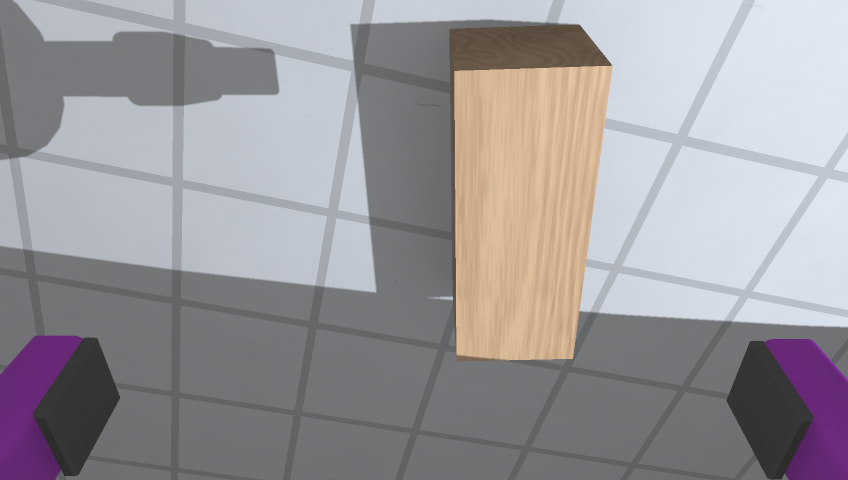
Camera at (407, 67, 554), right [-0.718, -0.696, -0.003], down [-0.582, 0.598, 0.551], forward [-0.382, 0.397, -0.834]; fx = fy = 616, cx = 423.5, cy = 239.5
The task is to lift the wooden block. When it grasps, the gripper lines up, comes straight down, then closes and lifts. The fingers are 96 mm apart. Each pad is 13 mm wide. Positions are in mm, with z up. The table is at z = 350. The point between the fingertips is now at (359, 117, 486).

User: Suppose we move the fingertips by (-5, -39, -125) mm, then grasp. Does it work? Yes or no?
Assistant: No

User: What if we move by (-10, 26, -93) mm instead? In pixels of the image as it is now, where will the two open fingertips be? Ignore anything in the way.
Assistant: (228, 206) and (546, 207)

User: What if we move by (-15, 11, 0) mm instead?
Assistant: (161, 445) and (726, 448)
